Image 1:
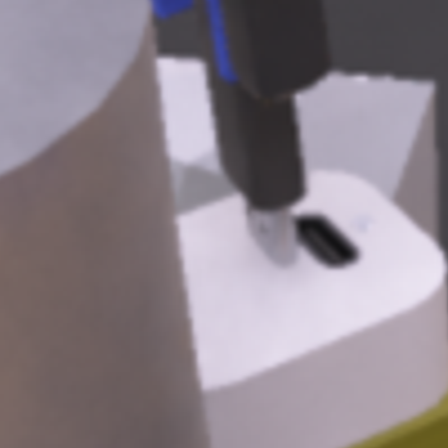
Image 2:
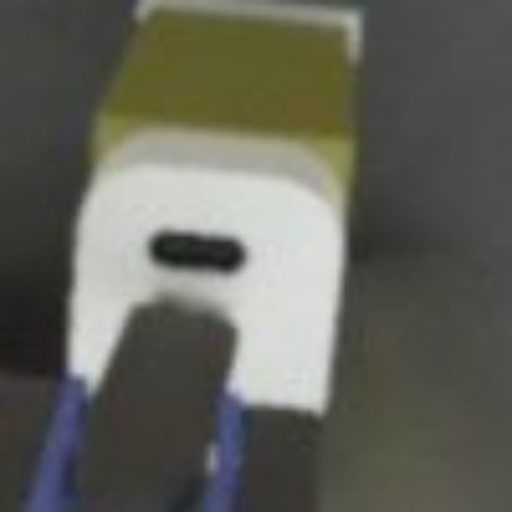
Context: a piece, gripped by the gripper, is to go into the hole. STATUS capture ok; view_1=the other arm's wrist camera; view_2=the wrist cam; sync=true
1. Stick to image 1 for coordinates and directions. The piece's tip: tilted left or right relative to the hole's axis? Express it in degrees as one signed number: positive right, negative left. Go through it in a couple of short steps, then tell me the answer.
Tip at [273, 246]
10 mm back along its center line: [259, 154]
If it were straight, that would be at [262, 157]
The difference has a component of 2.3 px left
At about 11.26 px/mm, that's 2.3 / 11.26 = 0.2 mm
Its back end leans asin(0.2 / 10) = 1° that way, so its tip points right
=> 1

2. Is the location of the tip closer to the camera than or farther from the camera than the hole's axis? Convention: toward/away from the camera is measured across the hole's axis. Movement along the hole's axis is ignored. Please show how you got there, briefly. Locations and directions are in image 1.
Image 1: tip at [273, 246], hole at [323, 240]
Image 2: tip at [191, 307], hole at [197, 252]
Let g be the gap along the axis, d the offset away from image 1's camera, and s the offset to the right in image 1
s ≈ -4.6 mm
In image 1 it looks -0.1 mm out along the axis: 0.81 g + 0.59 d + 0.01 s = -0.1
In image 2 it looks 0.5 mm across the axis (right is positive): -0.95 d + 0.31 s = 0.5
Solving: g = 1.4 mm, d = -2.0 mm
=> closer

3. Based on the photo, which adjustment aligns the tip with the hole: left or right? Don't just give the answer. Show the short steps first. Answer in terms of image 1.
Tip at [273, 246], hole at [323, 240]
Gap along the axis ≈ 1.5 mm
Pushed straight in, it lands at [275, 259]
Its miss has a component of 50.1 px left
Scale that way ≈ 10.87 px/mm
Offset = 50.1 / 10.87 = 4.6 mm
=> right

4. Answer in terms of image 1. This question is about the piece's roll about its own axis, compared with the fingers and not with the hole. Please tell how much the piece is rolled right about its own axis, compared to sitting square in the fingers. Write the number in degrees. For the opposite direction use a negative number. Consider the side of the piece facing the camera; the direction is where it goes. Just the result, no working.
-5
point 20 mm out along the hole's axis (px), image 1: [303, 58]
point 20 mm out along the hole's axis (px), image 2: [180, 330]
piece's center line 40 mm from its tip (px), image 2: [126, 494]
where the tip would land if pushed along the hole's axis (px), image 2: [192, 301]

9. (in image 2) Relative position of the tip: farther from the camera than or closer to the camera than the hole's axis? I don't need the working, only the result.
farther

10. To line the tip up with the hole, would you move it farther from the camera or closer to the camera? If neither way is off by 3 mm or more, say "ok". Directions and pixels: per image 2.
closer
